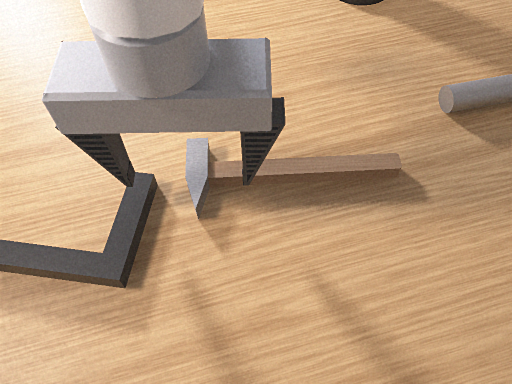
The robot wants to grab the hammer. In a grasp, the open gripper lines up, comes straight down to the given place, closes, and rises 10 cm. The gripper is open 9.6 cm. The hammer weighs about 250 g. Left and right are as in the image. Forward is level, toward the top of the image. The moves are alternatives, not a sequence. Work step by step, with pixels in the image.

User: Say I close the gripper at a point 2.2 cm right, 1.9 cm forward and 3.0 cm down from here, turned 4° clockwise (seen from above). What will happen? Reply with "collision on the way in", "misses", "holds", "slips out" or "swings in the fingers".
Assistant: Open fingertips: (167, 177) and (267, 181)
Their height above the table: 1.1 cm
Way in: a finger hits the hammer at (268, 172).
Answer: collision on the way in

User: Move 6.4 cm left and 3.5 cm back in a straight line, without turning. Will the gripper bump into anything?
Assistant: Path of the gripper's tip: (188, 178) to (109, 213)
Height above the table: 4.0 cm to 4.0 cm
Nothing is in the way.
Answer: No

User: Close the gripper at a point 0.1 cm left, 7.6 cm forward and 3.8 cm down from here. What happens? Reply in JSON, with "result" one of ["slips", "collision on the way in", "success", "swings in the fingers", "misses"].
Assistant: Open fingertips: (152, 139) and (244, 138)
Their height above the table: 0.3 cm
Way in: clear.
Between the pads: nothing. They close 0.6 cm to the side of it.
Answer: {"result": "misses"}

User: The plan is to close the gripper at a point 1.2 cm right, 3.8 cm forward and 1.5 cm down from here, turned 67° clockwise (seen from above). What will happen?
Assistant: Open fingertips: (190, 120) and (225, 194)
Their height above the table: 2.5 cm
Way in: clear.
Between the pads: nothing. They close 0.4 cm short of it.
Answer: The fingers miss it, and close on air.

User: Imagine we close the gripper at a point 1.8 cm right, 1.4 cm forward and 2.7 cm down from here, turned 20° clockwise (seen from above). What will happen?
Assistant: Open fingertips: (166, 169) and (260, 196)
Their height above the table: 1.3 cm
Way in: clear.
The fingers overlap it by 0.8 cm from their tips.
Width at the pads: 2.5 cm
Once gripped, the pads press on it about 10° from head-on.
Weight: about 250 g
Center of mass: (211, 171), 1.5 cm horizontally from the middle of where it's gripped
The pads can hold that.
Answer: It's held firmly, and lifts cleanly.
